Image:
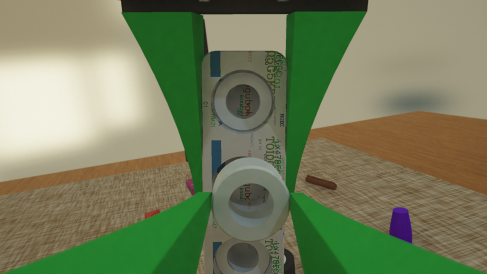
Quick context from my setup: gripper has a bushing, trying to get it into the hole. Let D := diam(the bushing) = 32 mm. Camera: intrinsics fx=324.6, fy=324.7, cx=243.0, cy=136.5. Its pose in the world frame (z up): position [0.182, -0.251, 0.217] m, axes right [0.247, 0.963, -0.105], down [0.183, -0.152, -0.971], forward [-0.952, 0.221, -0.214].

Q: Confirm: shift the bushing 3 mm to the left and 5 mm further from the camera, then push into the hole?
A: Not yet. Tilt the bushing's rear end 3 degrees to the left, pivoting on its leading end. Then make that move, and guide it straight in.
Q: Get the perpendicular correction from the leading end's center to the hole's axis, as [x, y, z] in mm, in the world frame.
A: [-0.7, -3.9, -4.3]
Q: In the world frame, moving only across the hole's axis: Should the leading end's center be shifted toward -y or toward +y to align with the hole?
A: -y
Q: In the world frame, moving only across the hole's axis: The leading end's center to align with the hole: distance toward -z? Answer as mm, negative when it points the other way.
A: 4
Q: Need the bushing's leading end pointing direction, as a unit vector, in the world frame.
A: [-0.98, 0.20, -0.06]
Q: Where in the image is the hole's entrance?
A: [242, 186]
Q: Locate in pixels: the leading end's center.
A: [248, 192]
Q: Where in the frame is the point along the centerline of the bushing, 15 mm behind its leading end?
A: [250, 204]
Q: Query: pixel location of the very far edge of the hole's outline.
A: [241, 215]
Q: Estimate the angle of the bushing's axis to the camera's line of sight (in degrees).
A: 19 degrees
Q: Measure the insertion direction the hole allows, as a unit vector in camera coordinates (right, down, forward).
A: [0.02, -0.15, 0.99]
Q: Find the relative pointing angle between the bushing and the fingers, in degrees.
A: 3 degrees
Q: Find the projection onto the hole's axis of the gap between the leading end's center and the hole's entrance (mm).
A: 23 mm
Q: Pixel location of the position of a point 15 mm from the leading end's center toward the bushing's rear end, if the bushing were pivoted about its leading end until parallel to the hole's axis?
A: [248, 204]
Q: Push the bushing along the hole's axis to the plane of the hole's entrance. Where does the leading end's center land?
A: [249, 177]
